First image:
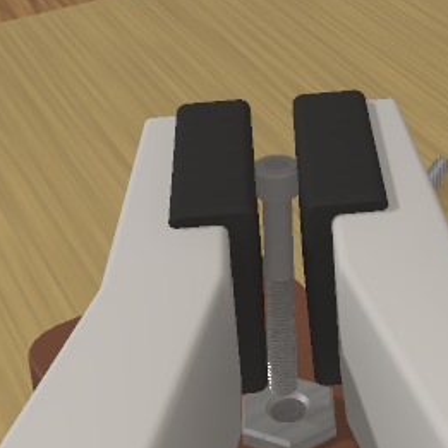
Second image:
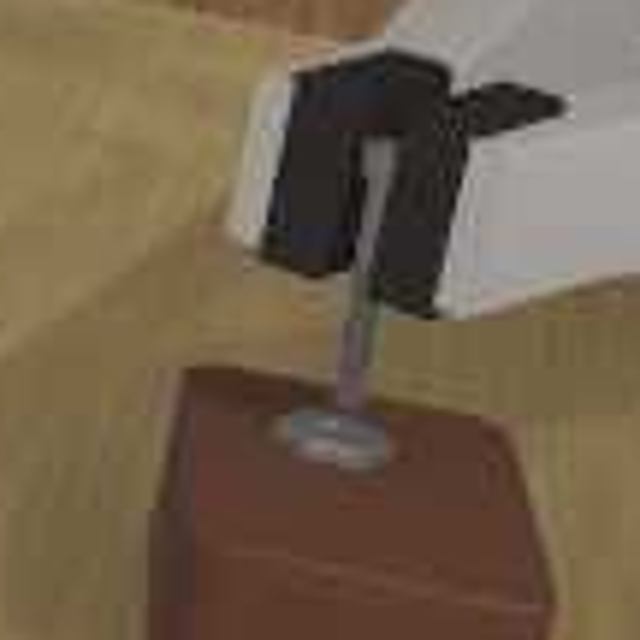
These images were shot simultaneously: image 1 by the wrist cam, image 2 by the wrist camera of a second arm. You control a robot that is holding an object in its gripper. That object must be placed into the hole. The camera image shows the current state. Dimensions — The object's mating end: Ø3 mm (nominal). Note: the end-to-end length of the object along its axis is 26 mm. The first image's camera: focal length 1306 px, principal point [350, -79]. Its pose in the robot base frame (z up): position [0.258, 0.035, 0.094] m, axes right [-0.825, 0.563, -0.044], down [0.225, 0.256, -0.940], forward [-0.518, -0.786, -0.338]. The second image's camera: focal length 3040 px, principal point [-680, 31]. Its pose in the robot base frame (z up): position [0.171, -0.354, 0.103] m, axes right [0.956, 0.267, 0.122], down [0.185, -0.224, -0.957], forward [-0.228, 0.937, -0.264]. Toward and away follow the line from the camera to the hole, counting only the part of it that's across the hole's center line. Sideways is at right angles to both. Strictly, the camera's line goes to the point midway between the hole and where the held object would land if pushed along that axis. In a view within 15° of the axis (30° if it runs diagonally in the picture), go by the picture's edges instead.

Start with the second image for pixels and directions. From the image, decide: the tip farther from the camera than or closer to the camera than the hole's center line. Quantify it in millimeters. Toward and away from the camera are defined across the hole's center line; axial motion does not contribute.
1 mm farther

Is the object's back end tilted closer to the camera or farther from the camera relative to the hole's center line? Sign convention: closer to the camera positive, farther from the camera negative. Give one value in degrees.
1

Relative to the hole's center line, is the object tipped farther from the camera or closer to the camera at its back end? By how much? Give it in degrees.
1 degree closer

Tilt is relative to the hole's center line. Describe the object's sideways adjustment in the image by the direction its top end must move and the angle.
Right, 3°
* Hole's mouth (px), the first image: [288, 407]
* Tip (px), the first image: [283, 387]
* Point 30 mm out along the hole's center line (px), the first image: [269, 153]
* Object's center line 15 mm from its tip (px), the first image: [279, 259]
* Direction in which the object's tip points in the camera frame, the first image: [0.01, 0.95, 0.30]
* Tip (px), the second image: [347, 399]
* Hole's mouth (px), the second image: [334, 429]
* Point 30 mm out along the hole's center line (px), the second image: [401, 133]
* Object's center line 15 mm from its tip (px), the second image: [373, 252]
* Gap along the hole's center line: 3 mm
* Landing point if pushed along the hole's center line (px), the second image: [341, 429]
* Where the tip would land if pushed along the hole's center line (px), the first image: [285, 412]

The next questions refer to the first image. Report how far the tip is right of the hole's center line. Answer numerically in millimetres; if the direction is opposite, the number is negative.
0

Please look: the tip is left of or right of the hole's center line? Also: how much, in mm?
0 mm
